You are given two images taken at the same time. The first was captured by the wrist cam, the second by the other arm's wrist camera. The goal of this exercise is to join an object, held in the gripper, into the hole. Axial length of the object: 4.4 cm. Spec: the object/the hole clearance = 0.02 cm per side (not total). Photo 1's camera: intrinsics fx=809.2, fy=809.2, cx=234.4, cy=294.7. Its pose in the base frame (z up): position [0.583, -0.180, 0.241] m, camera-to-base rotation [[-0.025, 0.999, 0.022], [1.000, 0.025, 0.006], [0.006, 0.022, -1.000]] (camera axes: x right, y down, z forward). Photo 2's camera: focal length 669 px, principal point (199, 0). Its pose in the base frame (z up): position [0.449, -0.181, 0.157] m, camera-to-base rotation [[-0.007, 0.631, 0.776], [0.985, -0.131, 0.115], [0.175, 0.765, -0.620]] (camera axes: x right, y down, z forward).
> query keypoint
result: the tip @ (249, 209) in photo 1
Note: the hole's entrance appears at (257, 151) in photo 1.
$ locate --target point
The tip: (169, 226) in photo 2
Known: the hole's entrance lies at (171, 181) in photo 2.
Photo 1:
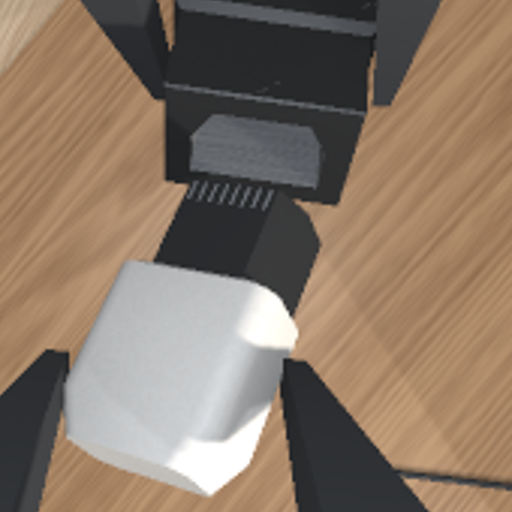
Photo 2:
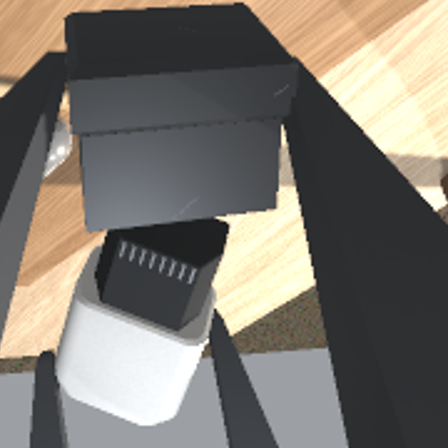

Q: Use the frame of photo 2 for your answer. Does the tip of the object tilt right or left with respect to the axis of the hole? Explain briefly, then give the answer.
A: Tip at (169, 226)
30 mm back along its center line: (131, 338)
If it were straight, that would be at (169, 353)
The difference has a component of 38.6 px left
At about 4.99 px/mm, that's 38.6 / 4.99 = 7.7 mm
Its back end leans asin(7.7 / 30) = 15° that way, so its tip points right
Answer: Right
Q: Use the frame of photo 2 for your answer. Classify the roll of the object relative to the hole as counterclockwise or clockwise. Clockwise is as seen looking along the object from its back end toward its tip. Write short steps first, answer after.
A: Across its tip, its midline runs from (115, 206) to (225, 247)
Matched to the hole, that would run from (112, 222) to (224, 230)
So it's rolled about 23° counterclockwise
Answer: Counterclockwise
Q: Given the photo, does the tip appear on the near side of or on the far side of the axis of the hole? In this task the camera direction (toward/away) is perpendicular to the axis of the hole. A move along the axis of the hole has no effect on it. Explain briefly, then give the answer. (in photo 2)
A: Photo 2: tip at (169, 226), hole at (171, 181)
Photo 1: tip at (249, 209), hole at (257, 151)
Let g be the gap along the axis, d the offset away from photo 2's camera, and s the offset to the right in photo 2
s ≈ -0.3 mm
In photo 2 it looks 8.1 mm out along the axis: 0.84 g - 0.55 d = 8.1
In photo 1 it looks 9.3 mm out along the axis: 0.75 g + 0.65 d - 0.11 s = 9.3
Solving: g = 10.8 mm, d = 1.8 mm
Answer: Far side
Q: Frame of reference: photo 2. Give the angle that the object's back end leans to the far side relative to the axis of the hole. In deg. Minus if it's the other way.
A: 6
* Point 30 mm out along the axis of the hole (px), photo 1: (235, 306)
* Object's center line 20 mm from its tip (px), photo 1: (202, 317)
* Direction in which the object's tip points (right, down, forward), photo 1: [0.36, -0.85, 0.37]
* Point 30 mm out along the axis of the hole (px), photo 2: (171, 316)
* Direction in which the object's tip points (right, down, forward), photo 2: [0.27, -0.88, -0.38]
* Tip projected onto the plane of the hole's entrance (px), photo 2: (169, 176)
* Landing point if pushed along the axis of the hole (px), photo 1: (256, 157)
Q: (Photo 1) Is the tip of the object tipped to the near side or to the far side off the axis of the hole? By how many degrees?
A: Near side, 8°
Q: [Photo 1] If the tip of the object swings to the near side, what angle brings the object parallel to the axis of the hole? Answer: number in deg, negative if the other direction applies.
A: -8
